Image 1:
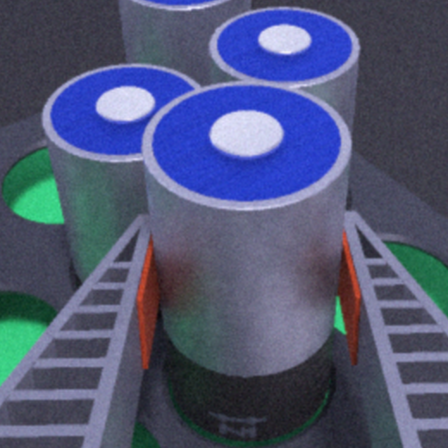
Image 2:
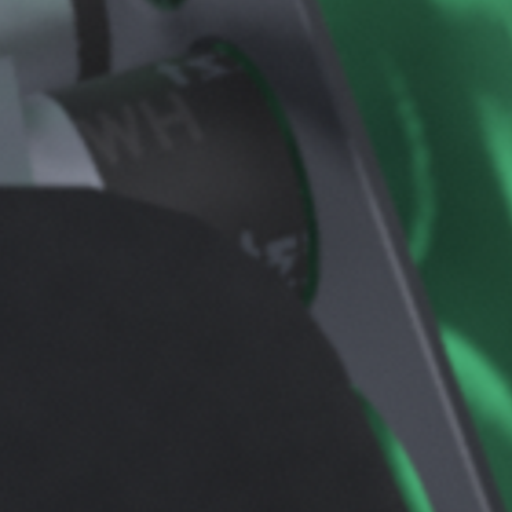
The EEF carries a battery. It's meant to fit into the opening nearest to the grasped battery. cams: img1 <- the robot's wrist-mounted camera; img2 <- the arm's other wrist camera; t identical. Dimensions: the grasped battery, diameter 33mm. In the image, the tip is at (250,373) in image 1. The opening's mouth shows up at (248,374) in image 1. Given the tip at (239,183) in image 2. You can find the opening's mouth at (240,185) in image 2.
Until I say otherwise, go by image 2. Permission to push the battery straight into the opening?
Yes. It's lined up and straight, so push it straight in.
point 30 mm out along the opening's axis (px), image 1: (247,274)
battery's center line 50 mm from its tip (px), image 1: (247,191)
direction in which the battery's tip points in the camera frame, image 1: [0.00, 0.72, 0.70]
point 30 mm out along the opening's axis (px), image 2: (3,255)
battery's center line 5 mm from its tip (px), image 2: (201,194)
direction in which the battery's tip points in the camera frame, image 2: [0.94, -0.27, 0.21]
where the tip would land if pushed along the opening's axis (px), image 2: (240,183)
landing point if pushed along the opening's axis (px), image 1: (250,374)
